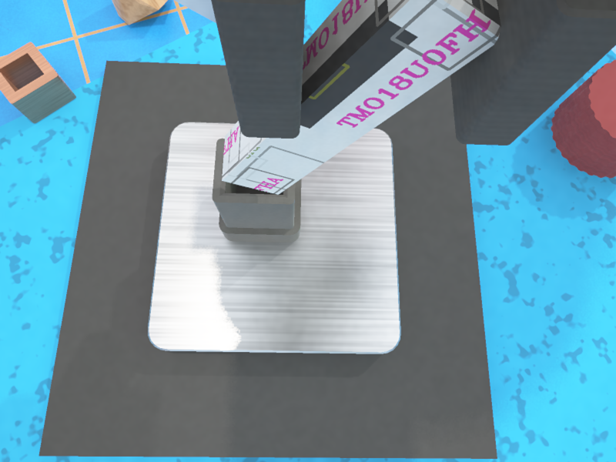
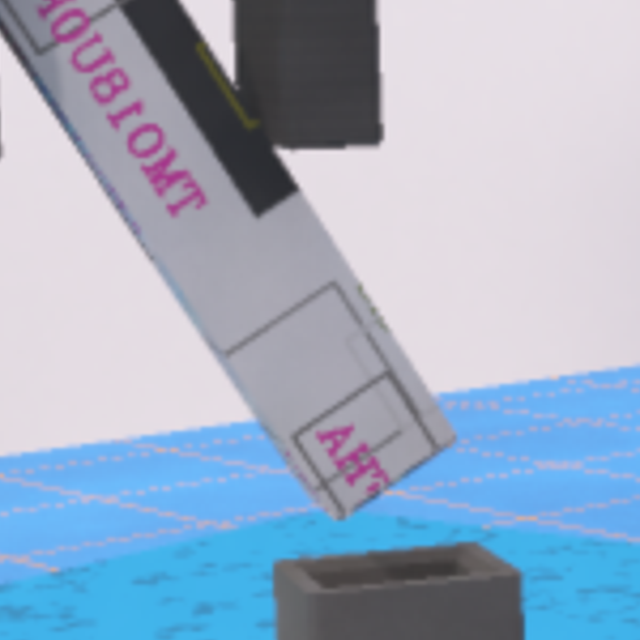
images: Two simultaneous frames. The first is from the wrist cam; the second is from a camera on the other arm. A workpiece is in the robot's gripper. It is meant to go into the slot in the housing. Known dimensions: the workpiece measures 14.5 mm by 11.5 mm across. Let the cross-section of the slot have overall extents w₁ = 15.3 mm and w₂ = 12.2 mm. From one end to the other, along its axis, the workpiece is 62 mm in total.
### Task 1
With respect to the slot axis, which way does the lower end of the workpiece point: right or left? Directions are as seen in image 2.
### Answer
Right
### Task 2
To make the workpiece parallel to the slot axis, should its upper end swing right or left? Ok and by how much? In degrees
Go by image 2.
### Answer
29° right
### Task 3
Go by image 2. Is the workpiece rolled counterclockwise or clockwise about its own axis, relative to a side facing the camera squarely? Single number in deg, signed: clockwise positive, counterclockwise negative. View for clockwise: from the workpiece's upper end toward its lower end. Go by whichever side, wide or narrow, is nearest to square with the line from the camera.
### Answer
-6
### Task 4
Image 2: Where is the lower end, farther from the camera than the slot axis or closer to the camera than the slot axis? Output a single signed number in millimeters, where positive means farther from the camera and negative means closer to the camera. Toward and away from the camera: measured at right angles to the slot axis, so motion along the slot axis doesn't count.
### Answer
3.1
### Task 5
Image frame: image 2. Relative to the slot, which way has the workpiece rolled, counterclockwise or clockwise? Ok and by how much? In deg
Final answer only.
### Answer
0°
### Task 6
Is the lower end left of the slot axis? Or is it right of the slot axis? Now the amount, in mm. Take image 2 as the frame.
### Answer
0.6 mm left
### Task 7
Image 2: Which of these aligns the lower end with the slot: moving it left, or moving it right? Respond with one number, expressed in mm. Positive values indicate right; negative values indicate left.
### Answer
0.6
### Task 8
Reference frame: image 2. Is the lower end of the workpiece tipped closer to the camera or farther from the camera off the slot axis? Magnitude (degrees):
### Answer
11° farther
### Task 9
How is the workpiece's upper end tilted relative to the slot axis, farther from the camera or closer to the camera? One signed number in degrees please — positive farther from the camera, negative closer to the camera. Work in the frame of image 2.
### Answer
-11
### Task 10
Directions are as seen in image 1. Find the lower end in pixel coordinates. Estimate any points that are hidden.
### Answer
[250, 167]
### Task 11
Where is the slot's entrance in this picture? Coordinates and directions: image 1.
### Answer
[255, 170]
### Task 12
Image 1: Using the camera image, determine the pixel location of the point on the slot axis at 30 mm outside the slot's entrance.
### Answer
[242, 107]
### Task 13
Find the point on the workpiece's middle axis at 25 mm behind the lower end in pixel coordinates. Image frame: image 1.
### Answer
[306, 117]
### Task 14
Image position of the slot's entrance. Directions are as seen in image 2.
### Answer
[395, 566]
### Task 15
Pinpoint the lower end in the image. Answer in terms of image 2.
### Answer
[385, 472]
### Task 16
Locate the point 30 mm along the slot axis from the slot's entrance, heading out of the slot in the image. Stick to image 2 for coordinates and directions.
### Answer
[382, 263]
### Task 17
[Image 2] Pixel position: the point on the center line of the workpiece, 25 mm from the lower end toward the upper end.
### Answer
[250, 264]
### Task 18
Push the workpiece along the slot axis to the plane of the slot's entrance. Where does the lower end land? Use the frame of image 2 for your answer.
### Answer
[389, 561]
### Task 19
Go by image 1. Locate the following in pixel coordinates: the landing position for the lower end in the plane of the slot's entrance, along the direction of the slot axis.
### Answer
[253, 181]
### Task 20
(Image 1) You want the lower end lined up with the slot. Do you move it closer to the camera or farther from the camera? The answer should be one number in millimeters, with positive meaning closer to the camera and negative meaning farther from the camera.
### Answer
-3.0
